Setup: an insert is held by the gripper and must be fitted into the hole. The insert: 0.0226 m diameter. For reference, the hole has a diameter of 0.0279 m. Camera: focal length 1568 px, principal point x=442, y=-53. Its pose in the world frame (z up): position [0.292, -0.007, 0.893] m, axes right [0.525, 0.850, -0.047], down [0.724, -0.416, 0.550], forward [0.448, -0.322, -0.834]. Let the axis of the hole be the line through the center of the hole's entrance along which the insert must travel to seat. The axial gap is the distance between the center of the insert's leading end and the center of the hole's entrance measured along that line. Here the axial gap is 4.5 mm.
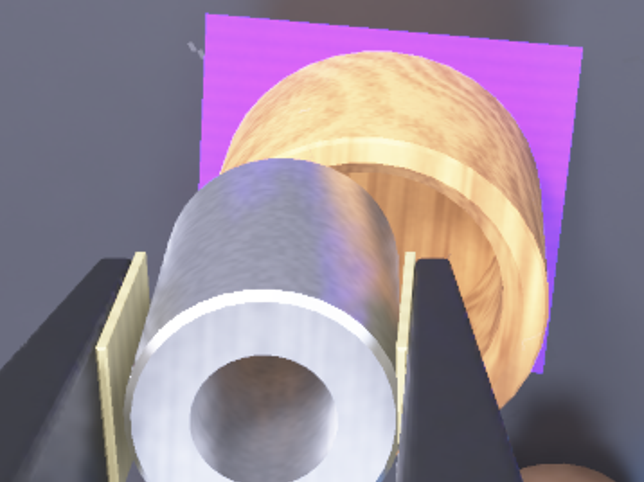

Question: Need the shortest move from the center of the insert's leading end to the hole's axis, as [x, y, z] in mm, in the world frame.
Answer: [9.8, 3.2, 1.6]

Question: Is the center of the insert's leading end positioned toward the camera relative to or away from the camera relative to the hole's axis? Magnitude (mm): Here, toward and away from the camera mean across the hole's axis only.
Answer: toward, 5.4 mm

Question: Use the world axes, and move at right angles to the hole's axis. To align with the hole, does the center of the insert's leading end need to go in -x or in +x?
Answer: +x

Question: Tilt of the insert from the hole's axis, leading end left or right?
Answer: left

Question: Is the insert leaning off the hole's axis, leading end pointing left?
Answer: yes

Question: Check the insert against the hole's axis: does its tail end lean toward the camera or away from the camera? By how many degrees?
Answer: toward, 4°

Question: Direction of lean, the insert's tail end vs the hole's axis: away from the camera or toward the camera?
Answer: toward

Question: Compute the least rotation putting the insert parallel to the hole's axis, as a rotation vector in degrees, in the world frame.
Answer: [5, 1, 1]
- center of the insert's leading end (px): x=282, y=265
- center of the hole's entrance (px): x=366, y=304
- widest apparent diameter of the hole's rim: 273 px
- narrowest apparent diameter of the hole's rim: 238 px
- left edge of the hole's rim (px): x=231, y=281
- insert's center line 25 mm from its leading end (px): x=266, y=401
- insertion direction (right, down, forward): [0.02, -0.31, 0.95]
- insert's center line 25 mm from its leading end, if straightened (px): x=246, y=418
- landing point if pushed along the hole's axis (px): x=288, y=243
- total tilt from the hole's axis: 5°
